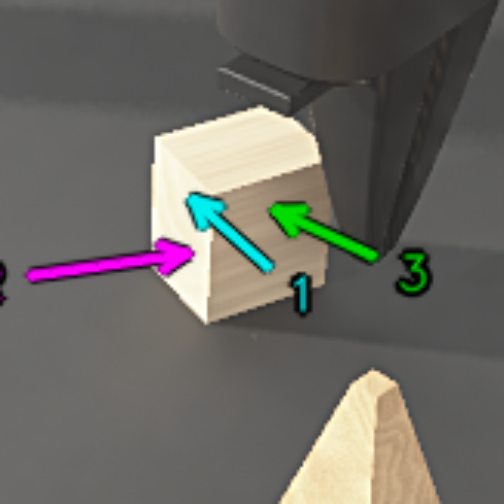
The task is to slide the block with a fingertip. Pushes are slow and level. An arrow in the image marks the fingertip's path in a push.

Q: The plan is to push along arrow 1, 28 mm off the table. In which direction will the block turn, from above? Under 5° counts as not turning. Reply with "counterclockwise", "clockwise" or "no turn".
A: clockwise
